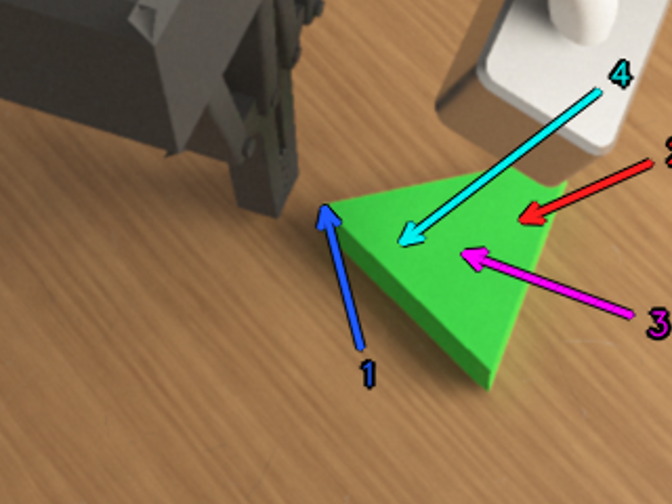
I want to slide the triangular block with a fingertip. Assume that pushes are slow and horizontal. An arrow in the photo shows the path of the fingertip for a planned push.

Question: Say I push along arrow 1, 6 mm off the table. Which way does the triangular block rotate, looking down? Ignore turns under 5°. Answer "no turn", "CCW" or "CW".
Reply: CW

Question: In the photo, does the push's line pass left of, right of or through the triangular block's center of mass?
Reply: Left of it

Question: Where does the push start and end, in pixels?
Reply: From (360, 347) to (324, 208)
